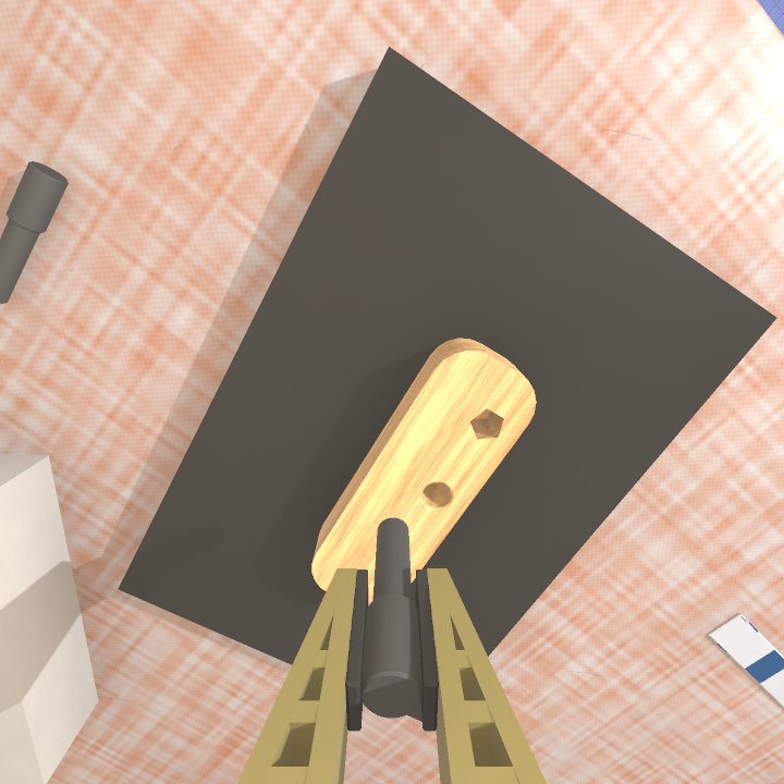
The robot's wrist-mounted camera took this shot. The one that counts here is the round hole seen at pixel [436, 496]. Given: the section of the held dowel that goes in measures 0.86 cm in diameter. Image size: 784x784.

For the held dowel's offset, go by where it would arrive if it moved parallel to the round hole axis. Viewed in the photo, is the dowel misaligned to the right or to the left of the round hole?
Left
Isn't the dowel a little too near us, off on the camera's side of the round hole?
Yes
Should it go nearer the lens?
No
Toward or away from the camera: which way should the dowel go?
Away from the camera
